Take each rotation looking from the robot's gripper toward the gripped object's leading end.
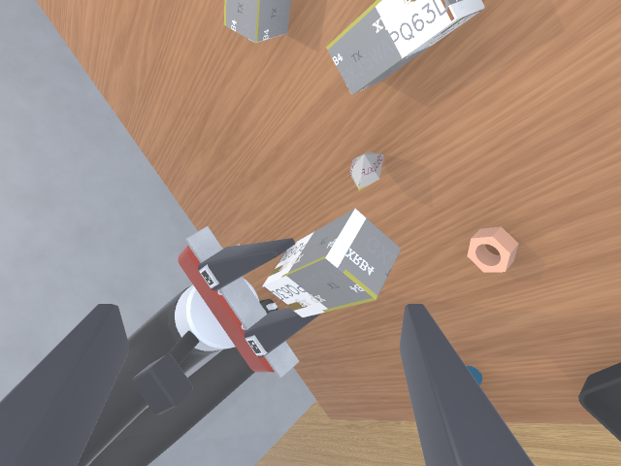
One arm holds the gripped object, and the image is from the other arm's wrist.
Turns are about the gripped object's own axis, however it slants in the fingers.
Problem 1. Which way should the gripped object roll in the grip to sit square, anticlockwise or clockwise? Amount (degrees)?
anticlockwise, 19 degrees

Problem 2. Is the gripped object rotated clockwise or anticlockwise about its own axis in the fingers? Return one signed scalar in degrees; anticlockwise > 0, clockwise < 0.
-19
